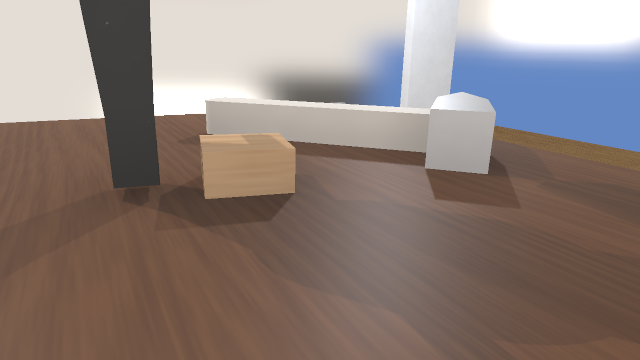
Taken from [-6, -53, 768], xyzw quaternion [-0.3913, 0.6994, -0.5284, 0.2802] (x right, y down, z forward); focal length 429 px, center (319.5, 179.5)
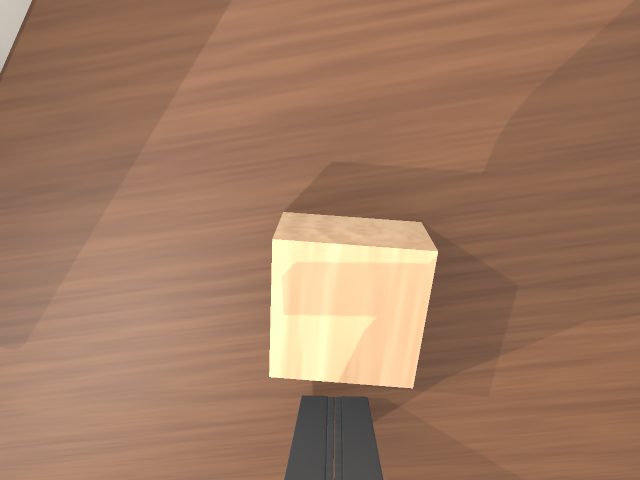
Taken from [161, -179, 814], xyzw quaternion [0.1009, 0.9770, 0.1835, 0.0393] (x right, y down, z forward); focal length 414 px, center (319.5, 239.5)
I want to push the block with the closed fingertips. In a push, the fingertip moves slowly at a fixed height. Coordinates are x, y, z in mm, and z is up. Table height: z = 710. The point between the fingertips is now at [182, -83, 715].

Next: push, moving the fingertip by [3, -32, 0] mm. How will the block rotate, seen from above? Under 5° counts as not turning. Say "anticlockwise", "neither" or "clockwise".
clockwise
